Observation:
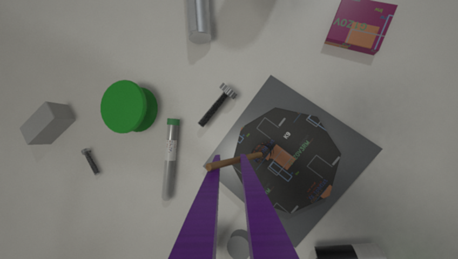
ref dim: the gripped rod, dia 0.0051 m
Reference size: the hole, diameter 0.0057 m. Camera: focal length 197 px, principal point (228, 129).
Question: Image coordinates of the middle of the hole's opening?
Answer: (260, 154)
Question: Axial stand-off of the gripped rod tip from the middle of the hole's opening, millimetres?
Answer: Unclear from nearly end-on: roughly 5 to 25 mm. A look from the side would settle it.
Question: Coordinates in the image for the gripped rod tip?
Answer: (260, 154)
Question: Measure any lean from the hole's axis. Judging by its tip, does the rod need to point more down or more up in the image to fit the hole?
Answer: down
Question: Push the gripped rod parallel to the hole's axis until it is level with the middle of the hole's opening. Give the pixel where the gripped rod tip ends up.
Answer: (261, 153)
